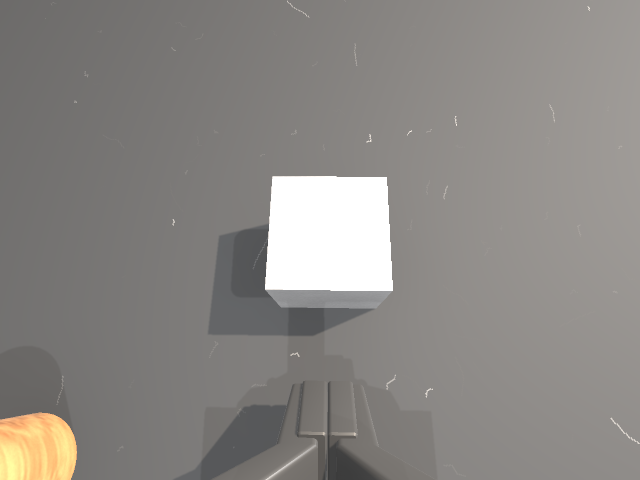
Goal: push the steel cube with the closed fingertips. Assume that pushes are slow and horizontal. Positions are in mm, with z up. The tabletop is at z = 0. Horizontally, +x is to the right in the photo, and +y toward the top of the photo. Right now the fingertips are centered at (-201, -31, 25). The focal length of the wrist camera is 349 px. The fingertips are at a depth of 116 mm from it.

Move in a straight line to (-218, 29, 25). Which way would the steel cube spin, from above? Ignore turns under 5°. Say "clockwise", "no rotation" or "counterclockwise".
clockwise

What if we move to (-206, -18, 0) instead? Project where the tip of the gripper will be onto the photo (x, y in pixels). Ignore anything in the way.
(313, 368)

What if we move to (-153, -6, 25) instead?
(461, 333)
